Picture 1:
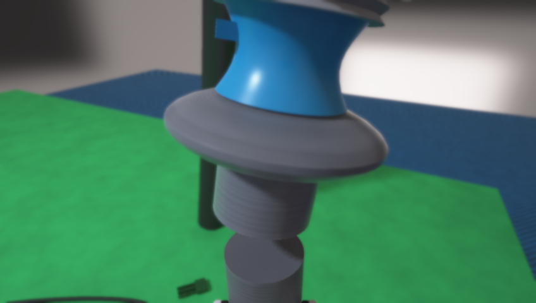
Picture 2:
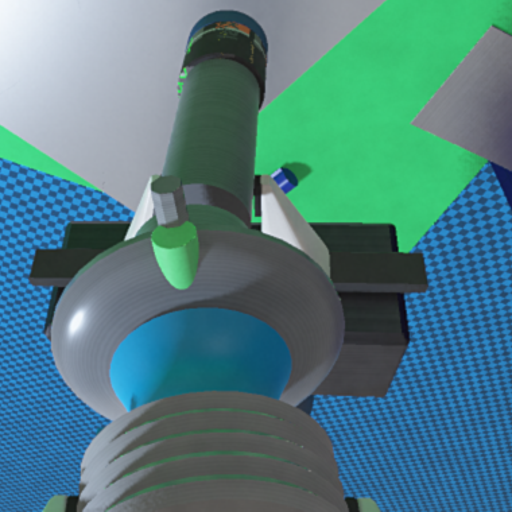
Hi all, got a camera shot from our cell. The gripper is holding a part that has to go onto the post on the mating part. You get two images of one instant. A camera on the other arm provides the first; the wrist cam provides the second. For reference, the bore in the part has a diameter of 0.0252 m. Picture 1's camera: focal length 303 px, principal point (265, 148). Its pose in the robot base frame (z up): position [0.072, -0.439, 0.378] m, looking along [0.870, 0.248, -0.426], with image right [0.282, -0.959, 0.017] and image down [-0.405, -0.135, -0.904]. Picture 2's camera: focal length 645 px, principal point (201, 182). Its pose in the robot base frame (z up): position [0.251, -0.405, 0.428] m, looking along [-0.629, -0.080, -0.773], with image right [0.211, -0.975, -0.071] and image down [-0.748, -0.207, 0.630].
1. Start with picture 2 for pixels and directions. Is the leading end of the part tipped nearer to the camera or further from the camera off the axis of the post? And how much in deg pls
further, 7.1°
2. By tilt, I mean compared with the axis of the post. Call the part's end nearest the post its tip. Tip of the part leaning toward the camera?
No
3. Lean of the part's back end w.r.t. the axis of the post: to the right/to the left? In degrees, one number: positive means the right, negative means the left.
8.4
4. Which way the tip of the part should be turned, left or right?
It should be turned to the right.
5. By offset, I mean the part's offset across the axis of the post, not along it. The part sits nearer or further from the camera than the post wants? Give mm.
Nearer, 2.5 mm.
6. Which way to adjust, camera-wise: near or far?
Far.
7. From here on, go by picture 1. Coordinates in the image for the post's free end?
(264, 249)
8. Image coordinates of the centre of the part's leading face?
(261, 209)
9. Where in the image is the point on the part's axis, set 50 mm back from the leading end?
(292, 33)
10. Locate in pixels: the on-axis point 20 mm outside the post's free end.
(262, 196)
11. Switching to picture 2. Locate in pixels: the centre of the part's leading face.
(192, 254)
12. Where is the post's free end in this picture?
(201, 221)
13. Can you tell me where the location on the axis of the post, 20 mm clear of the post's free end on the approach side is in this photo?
(192, 282)
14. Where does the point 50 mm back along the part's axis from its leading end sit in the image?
(206, 447)
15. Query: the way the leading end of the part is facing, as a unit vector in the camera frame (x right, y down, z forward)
[-0.06, -0.56, 0.83]
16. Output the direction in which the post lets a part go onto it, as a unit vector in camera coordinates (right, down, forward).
[0.10, -0.64, 0.76]
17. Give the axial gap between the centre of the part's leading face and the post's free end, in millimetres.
13.6 mm
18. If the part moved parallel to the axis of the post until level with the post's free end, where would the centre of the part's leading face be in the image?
(199, 214)
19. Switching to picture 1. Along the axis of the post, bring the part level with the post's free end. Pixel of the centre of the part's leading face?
(262, 243)
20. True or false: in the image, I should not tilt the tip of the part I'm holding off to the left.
True
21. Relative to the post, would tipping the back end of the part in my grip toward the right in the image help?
No
